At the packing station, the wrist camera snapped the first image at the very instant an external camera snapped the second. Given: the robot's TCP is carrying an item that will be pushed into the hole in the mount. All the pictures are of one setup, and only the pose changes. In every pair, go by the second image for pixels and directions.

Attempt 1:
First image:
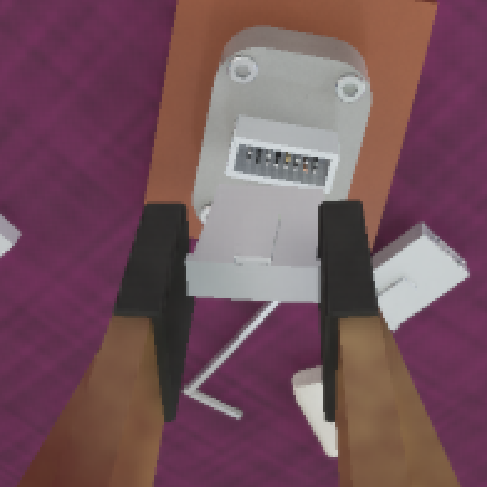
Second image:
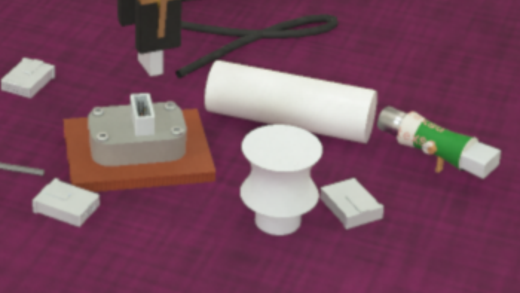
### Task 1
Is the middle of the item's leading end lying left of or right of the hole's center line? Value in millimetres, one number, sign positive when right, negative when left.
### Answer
4.1

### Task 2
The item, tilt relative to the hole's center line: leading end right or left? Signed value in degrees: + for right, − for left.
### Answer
0
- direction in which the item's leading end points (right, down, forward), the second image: [0.01, 0.90, 0.45]
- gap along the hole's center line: 21.8 mm

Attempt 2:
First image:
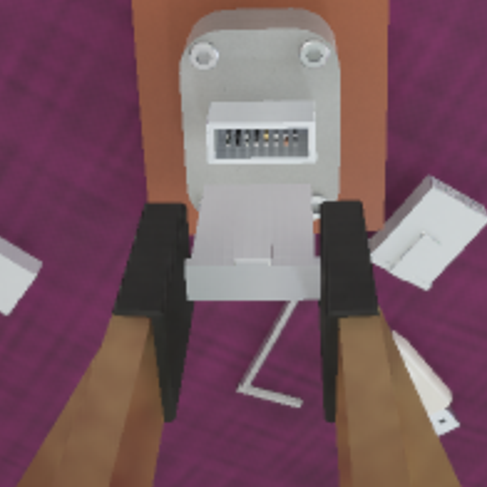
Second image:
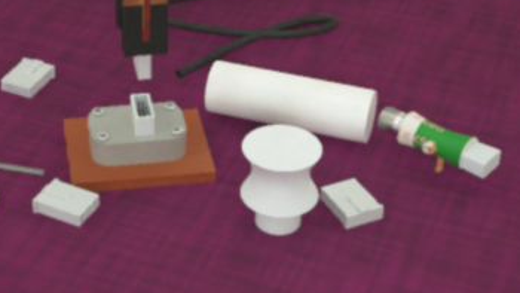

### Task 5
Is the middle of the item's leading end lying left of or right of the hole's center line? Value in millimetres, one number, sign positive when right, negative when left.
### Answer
0.0

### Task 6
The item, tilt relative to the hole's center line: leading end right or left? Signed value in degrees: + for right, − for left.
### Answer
0
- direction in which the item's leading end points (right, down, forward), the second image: [0.00, 0.86, 0.51]
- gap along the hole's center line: 21.8 mm

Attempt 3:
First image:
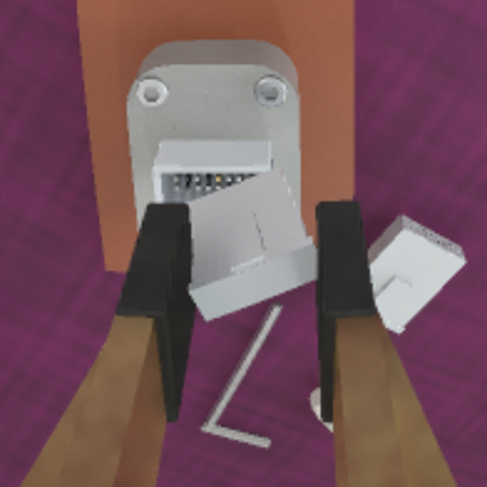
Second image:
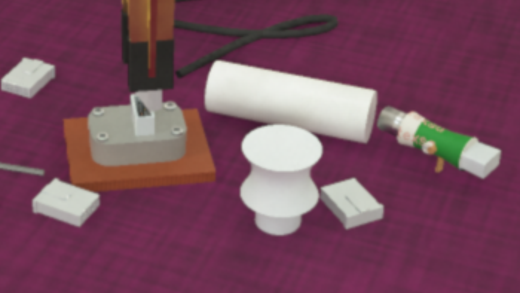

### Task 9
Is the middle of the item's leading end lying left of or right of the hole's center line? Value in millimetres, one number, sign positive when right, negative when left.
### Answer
2.5

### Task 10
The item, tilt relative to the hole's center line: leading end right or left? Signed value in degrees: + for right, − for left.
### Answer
-1
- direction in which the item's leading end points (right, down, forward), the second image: [-0.01, 0.75, 0.66]
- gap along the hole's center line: 7.1 mm
